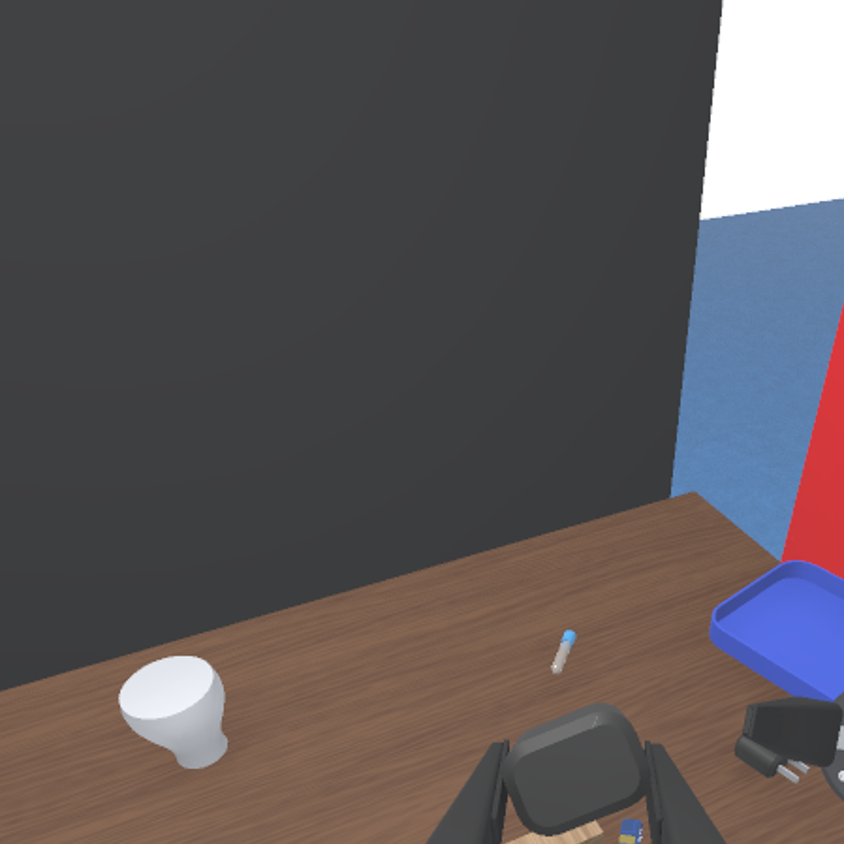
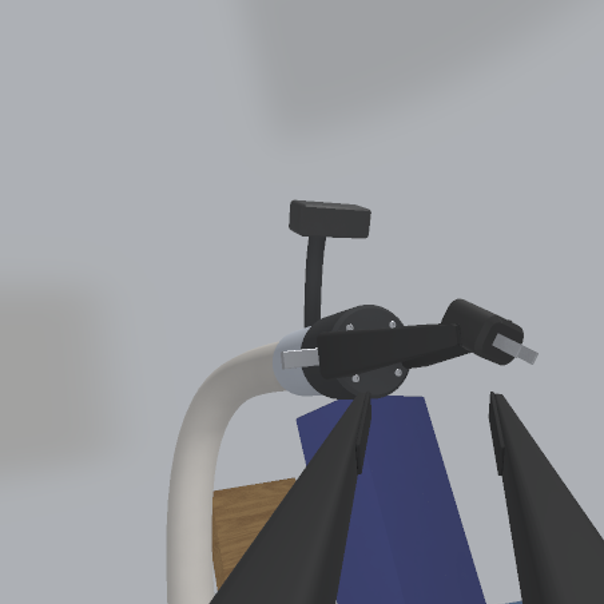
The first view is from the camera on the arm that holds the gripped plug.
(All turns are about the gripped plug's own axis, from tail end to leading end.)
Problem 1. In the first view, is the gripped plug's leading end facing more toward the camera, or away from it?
Away
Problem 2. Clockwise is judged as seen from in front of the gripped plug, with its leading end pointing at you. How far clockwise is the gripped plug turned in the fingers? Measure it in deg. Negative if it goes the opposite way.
22
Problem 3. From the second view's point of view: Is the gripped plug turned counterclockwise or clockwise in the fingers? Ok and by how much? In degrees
22 degrees clockwise
